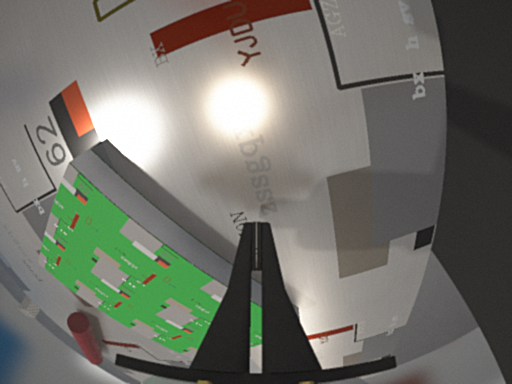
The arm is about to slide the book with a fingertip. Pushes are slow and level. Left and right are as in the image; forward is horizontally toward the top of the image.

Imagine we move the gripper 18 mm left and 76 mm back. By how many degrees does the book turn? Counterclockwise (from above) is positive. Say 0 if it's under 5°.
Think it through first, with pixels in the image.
The push goes from (256, 226) to (232, 301).
In the image, it goes mostly down.
The center of mass is at (155, 294).
The push's line passes right of the center of mass.
Pushing down, right of the center of mass, turns it clockwise.
Answer: -17

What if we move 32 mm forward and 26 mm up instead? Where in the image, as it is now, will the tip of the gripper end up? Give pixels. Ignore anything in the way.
(256, 202)

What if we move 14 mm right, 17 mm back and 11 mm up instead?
(280, 261)
